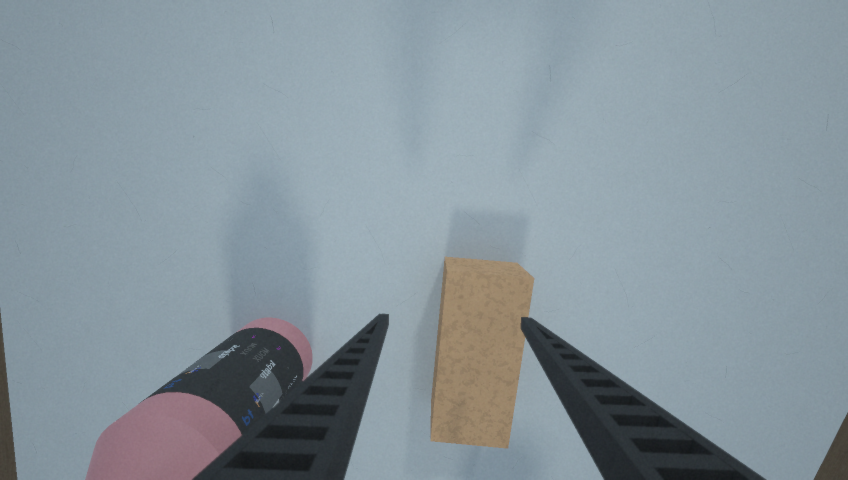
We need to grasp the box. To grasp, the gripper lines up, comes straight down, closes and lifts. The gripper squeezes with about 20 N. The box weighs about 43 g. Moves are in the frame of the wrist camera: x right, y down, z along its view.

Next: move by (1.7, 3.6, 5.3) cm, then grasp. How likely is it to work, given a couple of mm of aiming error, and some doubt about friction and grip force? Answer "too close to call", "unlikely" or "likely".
likely

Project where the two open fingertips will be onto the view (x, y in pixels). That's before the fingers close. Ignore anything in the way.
(428, 354) and (520, 357)

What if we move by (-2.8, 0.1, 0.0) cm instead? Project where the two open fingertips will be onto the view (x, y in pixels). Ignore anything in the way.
(322, 322) and (453, 325)

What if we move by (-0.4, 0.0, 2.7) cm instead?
(387, 305) and (495, 308)
